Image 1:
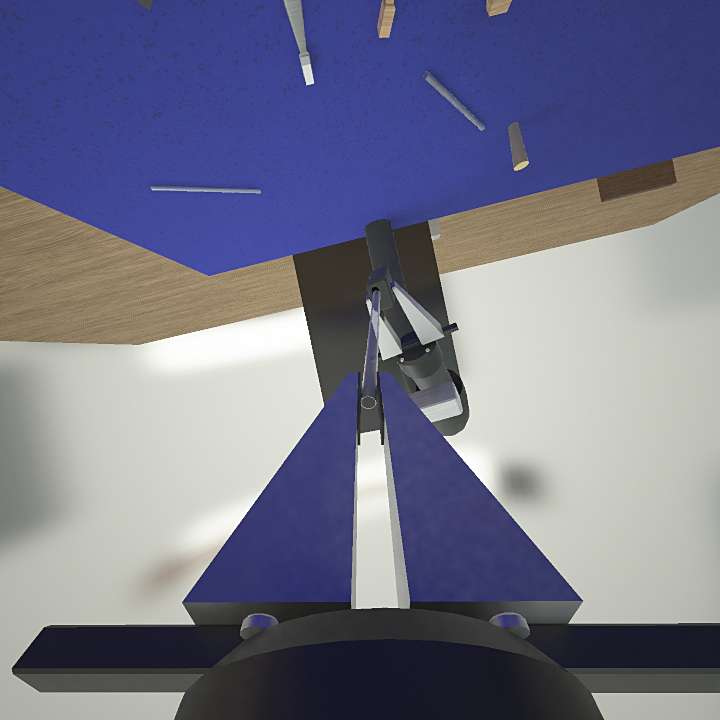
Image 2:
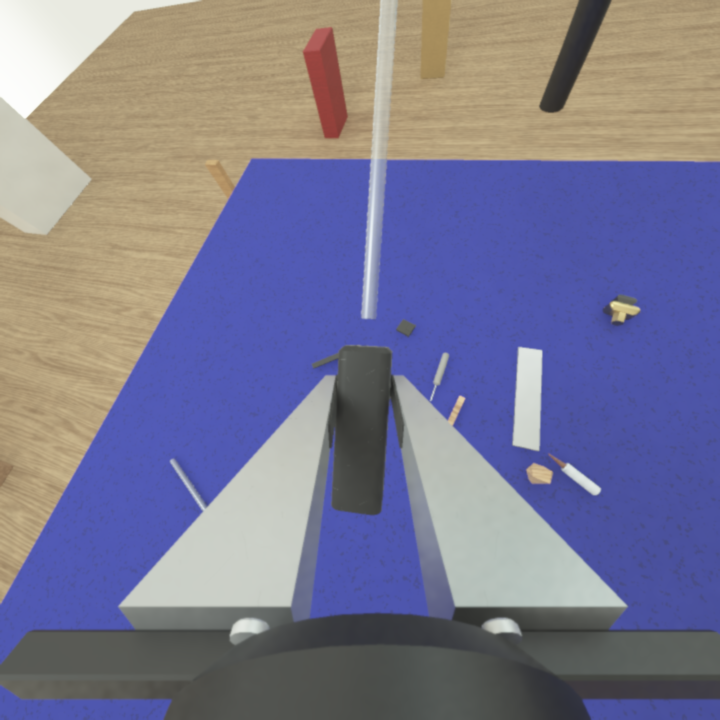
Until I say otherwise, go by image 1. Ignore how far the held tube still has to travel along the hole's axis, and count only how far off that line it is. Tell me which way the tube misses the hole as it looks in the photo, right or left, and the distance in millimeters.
Right, 2.3 millimeters
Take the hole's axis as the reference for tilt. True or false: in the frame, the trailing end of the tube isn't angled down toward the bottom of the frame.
False
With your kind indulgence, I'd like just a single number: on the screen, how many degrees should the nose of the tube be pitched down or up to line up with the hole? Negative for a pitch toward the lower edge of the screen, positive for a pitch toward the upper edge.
-3°
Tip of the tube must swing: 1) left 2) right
2
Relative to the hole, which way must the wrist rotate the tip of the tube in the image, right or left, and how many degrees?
Right, 2 degrees
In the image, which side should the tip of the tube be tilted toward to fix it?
Right
